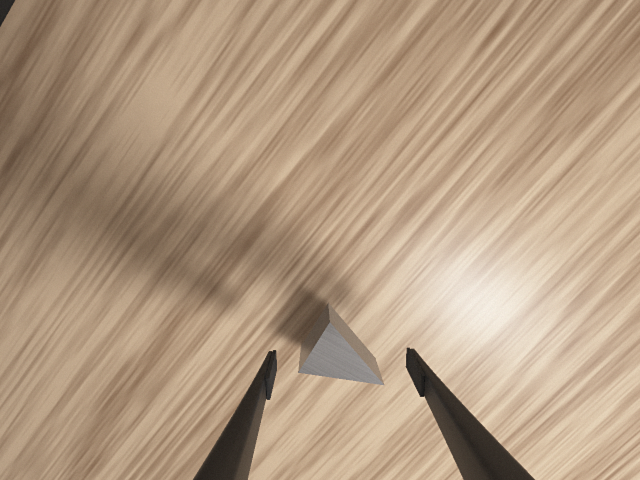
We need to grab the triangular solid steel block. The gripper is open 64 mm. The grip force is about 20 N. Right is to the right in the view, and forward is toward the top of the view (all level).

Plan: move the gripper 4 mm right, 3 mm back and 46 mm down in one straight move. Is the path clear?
No

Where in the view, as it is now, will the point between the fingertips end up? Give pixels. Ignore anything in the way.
(341, 321)

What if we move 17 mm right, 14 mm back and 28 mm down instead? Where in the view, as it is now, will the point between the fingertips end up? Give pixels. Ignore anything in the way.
(366, 352)

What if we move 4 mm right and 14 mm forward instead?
(349, 331)

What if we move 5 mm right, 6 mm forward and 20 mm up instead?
(357, 372)

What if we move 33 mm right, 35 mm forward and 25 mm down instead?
(398, 275)
